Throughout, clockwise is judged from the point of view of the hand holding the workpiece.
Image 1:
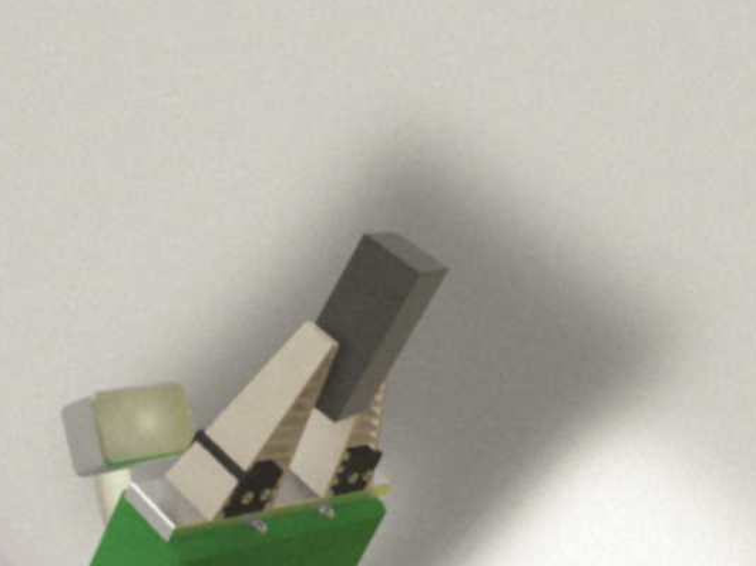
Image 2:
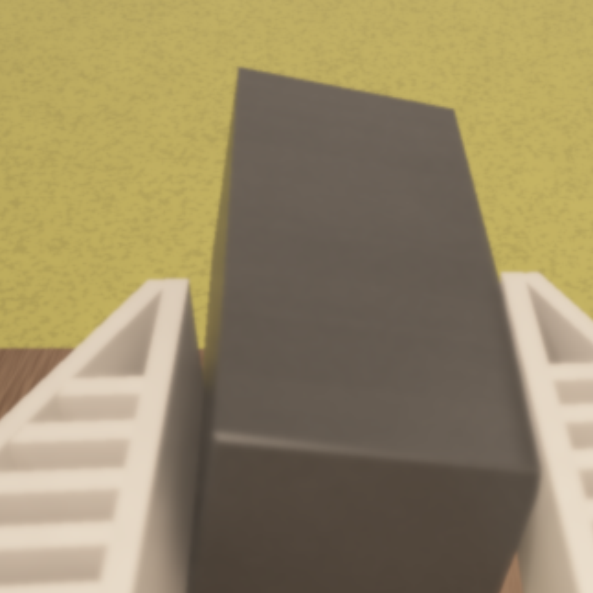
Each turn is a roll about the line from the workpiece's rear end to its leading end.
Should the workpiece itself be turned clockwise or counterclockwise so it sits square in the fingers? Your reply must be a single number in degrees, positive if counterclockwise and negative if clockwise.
12
